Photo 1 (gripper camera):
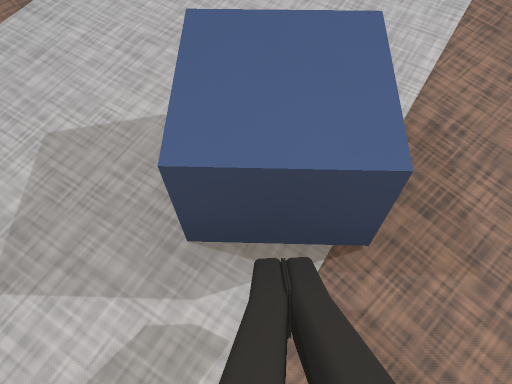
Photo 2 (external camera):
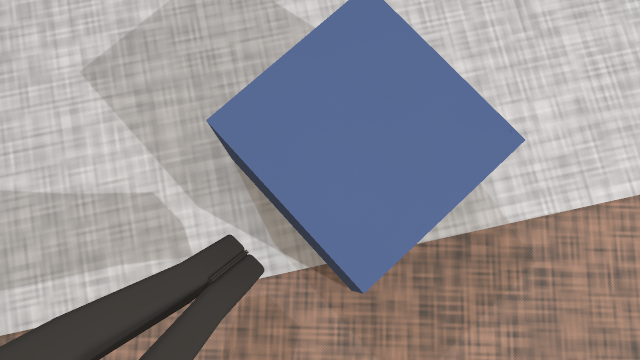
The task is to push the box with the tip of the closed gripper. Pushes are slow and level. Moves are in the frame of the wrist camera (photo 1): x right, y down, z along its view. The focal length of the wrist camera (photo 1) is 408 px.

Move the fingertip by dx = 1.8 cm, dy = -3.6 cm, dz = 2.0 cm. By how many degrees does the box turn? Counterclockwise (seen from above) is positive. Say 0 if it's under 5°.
12

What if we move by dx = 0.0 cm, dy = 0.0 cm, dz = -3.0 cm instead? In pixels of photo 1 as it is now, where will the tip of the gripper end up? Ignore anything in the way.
[290, 302]

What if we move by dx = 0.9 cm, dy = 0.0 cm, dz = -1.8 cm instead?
[315, 292]

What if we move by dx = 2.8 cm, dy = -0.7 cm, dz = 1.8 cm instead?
[348, 254]

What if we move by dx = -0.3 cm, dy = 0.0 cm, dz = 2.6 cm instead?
[272, 267]

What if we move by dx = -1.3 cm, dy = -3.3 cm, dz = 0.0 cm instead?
[247, 188]

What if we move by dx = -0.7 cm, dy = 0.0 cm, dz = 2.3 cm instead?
[262, 268]

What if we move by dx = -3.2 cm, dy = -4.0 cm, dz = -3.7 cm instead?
[176, 165]
